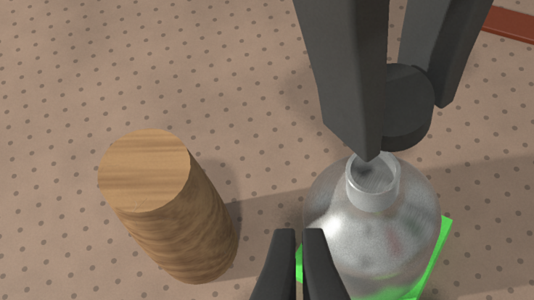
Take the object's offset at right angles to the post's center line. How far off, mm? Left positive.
-5.4 mm
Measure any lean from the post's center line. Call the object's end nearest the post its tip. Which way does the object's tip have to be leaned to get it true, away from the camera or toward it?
Toward
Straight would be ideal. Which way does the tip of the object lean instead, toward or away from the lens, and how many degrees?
Away from the lens, 8°
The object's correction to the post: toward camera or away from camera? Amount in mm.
Toward camera, 5.4 mm.
